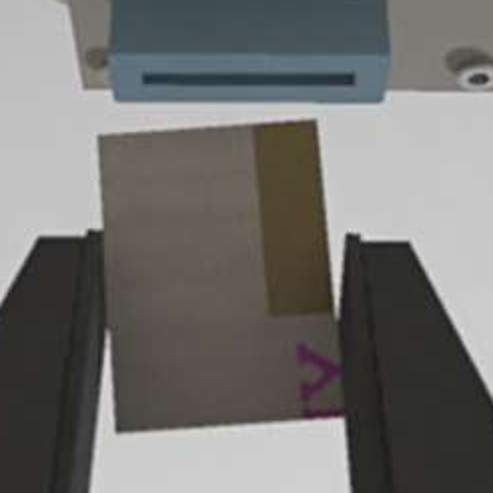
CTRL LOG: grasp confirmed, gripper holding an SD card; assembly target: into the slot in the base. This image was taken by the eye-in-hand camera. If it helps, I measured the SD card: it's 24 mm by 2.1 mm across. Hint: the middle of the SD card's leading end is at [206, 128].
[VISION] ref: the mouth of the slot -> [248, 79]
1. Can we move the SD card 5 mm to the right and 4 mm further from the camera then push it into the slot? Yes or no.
No. Swing the SD card's rear end 5° to the left and 19° nearer to the camera, pivoting on its leading end. Then make that move, and guide it straight in.
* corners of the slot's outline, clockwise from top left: [141, 72], [356, 73], [354, 86], [142, 85]
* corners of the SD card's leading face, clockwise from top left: [96, 134], [317, 118], [315, 122], [97, 138]
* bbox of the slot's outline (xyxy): [141, 72, 356, 86]
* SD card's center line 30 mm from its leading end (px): [228, 407]
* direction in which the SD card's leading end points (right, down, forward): [-0.07, -0.98, 0.20]
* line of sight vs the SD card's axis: 77°
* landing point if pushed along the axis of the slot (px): [208, 61]
